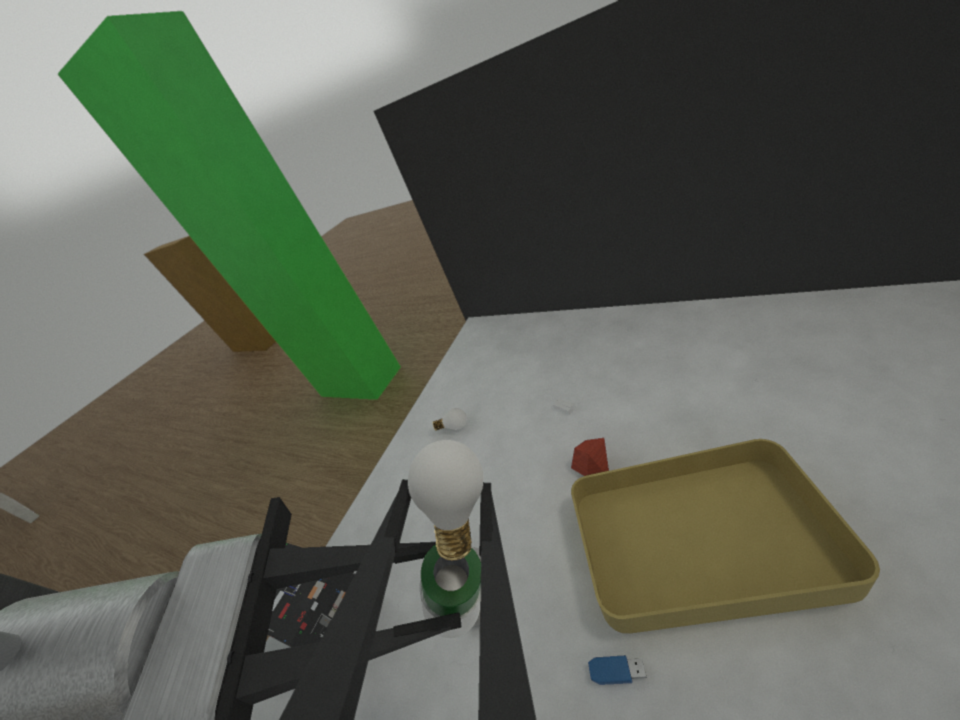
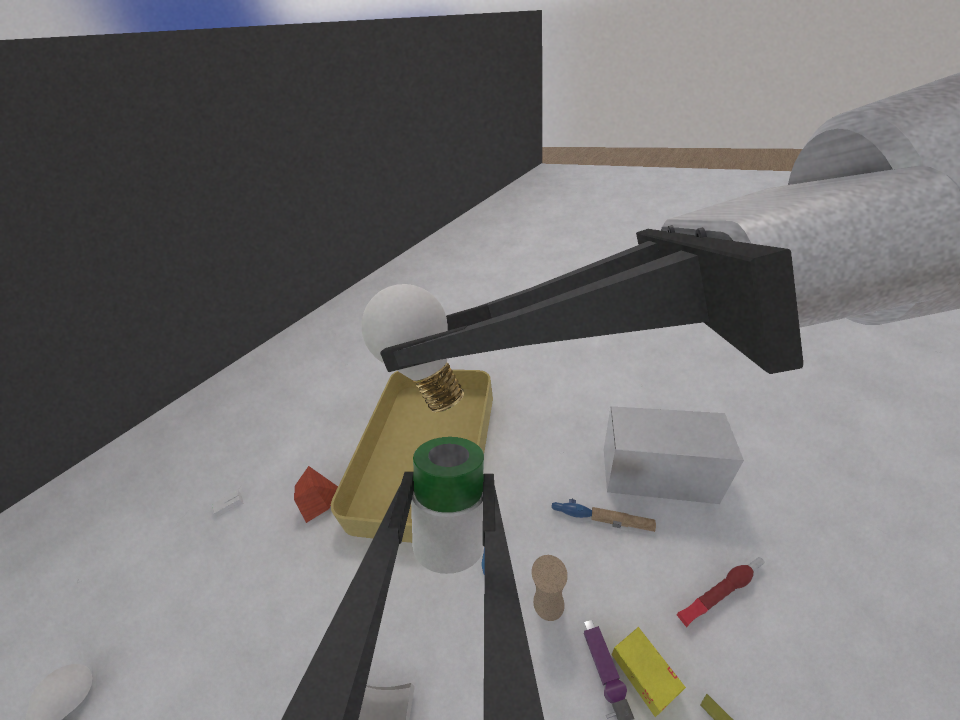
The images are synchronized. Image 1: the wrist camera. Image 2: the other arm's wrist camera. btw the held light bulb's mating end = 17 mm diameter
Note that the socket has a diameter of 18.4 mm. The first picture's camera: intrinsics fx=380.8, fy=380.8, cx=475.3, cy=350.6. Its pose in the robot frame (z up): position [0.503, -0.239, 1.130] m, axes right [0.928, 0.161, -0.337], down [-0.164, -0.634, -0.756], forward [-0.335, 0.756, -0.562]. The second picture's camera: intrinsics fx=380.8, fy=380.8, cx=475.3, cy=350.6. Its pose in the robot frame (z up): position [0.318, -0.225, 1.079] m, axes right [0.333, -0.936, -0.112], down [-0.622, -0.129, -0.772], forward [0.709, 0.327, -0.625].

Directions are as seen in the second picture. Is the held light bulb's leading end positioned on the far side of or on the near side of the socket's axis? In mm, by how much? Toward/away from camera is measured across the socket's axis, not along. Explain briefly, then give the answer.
The second picture: leading end at [447, 401], socket at [448, 454]
The first picture: leading end at [454, 547], socket at [451, 570]
Let g be the gap along the axis, d the offset away from the second picture's camera, and s the offset to the right in the second picture
s ≈ -0.5 mm
In the second picture it looks 22.4 mm out along the axis: 0.84 g + 0.55 d = 22.4
In the first picture it looks 1.6 mm across the axis (right is positive): 0.98 d + 0.21 s = 1.6
Solving: g = 25.5 mm, d = 1.7 mm
Answer: 1.7 mm to the far side
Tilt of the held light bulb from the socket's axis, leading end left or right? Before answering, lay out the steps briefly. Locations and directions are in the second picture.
Leading end at [447, 401]
50 mm back along its center line: [389, 299]
If it were straight, that would be at [447, 285]
The difference has a component of 58.3 px left
At about 2.56 px/mm, that's 58.3 / 2.56 = 22.8 mm
Its rear end leans asin(22.8 / 50) = 27° that way, so its leading end points right
Answer: right
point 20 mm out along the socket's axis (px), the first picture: [451, 554]
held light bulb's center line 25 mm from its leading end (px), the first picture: [448, 502]
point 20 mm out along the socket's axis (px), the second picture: [448, 414]
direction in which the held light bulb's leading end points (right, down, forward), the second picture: [0.43, 0.84, 0.32]
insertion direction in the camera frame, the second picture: [-0.02, 0.95, 0.31]
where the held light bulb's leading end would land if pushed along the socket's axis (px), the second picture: [447, 452]
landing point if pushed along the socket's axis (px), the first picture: [454, 568]
